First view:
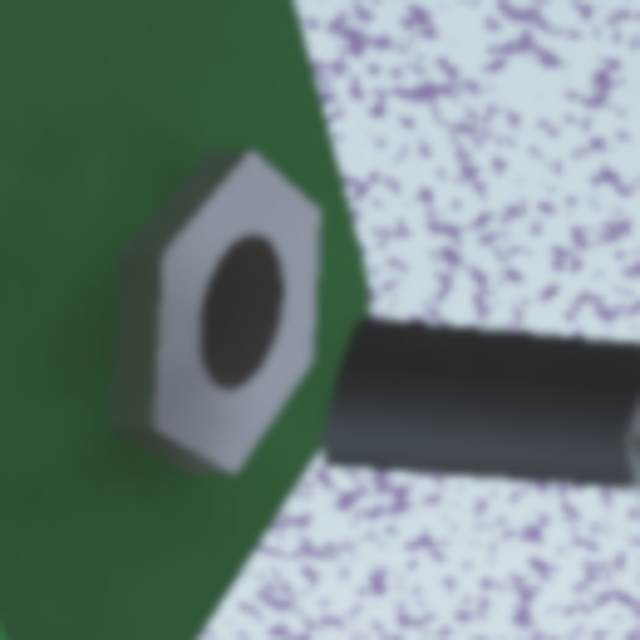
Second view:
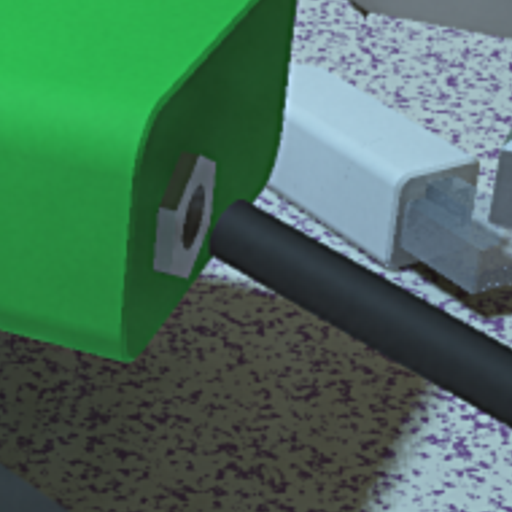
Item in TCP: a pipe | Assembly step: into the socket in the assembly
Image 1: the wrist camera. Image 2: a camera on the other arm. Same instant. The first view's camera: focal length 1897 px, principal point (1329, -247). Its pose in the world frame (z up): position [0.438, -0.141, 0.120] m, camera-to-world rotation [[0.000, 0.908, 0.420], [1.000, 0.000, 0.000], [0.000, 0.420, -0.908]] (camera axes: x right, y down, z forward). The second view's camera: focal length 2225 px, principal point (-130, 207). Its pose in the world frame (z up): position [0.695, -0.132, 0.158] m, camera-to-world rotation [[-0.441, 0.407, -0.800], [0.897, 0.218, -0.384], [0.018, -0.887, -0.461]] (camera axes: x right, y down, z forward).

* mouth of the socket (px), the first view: (243, 311)
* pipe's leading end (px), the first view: (345, 390)
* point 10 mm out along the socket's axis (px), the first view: (463, 311)
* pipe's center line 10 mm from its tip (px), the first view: (577, 409)
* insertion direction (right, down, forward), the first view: [-1.00, 0.00, 0.00]
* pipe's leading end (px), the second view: (228, 228)
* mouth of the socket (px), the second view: (193, 217)
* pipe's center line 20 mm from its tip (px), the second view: (397, 323)
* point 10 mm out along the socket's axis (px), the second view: (287, 239)
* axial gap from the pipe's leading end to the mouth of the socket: 4.6 mm
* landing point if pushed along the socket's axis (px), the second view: (184, 217)
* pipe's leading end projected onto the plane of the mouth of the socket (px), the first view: (243, 390)
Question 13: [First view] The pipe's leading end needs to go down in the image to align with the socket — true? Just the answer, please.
no
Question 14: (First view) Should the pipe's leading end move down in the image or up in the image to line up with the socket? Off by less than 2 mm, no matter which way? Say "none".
up
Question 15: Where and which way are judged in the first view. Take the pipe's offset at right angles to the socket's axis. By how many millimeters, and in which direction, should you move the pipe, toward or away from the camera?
1.1 mm toward the camera
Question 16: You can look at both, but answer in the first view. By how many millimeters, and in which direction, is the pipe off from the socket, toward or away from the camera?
1.1 mm away from the camera
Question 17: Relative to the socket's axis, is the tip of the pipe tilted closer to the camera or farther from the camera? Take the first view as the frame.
closer
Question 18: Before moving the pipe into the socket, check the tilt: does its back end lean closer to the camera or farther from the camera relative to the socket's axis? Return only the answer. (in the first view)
farther
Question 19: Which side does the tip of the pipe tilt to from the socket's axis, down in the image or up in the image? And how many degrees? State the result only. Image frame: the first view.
5° up
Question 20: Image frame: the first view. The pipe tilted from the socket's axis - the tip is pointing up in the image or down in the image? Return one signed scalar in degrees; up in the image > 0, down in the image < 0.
5
